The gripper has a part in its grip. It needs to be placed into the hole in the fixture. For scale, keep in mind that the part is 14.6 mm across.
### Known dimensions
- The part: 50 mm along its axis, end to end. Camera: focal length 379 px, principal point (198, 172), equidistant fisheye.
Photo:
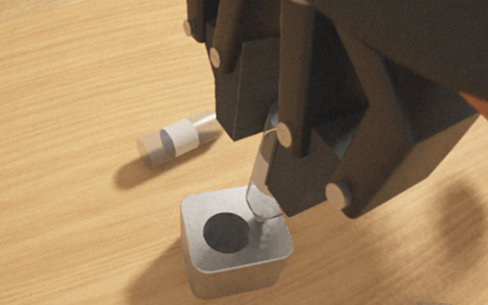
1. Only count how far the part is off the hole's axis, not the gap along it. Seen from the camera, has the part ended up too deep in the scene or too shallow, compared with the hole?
Too deep
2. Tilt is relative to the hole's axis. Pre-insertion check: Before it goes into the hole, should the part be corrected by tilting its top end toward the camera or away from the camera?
Its top end should be tilted 5° away from the camera.
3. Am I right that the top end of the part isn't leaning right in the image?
No
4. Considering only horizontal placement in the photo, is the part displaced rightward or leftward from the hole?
It's displaced rightward.
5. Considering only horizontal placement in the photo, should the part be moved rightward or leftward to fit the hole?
It should be moved leftward.
